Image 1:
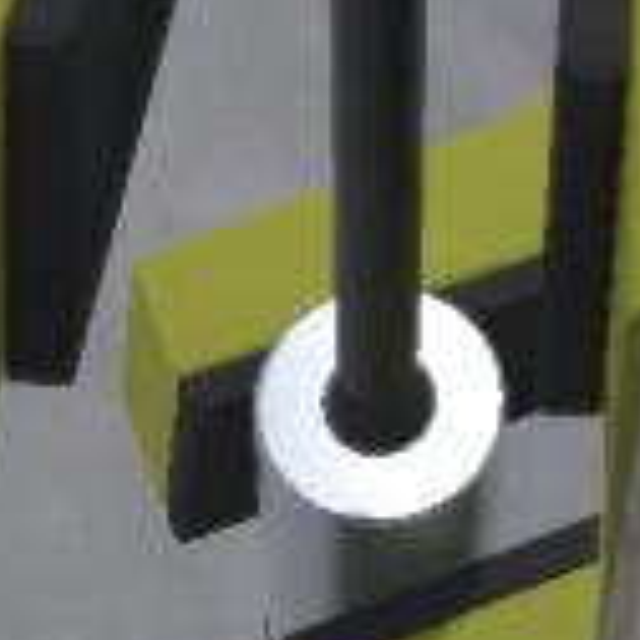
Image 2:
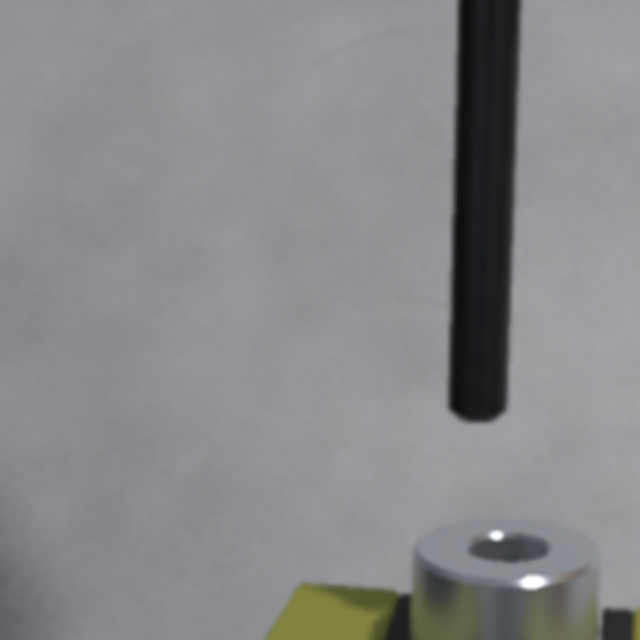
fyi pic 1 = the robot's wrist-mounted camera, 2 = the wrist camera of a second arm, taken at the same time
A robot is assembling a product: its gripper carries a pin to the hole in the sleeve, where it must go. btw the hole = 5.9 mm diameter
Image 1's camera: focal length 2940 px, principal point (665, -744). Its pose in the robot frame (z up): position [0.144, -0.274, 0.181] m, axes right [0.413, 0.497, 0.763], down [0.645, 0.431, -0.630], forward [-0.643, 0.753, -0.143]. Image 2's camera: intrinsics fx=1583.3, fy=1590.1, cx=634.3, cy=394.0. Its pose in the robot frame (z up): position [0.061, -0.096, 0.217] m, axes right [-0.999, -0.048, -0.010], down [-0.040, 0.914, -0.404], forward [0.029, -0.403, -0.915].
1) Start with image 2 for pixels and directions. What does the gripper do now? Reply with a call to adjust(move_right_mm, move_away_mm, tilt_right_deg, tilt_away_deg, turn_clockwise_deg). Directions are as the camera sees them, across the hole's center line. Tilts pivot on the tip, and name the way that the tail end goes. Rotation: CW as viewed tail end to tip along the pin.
adjust(2.5, -1.4, 0, 0, 0)

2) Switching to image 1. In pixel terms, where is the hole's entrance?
(380, 400)

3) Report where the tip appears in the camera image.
(377, 368)

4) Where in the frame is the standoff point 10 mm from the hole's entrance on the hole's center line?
(380, 309)

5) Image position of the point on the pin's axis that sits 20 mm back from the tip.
(378, 163)

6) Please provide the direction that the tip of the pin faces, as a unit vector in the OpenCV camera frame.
[-0.07, 0.74, 0.67]

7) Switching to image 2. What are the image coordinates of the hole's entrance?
(507, 547)

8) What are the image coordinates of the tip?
(477, 418)

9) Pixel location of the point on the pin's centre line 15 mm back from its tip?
(483, 211)

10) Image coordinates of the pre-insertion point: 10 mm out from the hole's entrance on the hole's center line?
(512, 415)

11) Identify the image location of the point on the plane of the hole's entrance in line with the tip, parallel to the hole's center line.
(473, 539)

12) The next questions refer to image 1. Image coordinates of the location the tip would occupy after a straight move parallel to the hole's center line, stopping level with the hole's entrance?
(377, 452)

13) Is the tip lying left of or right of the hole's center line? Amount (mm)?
0.1 mm left

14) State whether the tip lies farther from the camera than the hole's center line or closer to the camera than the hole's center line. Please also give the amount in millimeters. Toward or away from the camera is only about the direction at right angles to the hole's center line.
2.9 mm closer

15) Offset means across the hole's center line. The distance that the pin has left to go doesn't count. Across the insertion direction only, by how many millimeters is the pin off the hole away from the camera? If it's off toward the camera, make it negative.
-2.9 mm
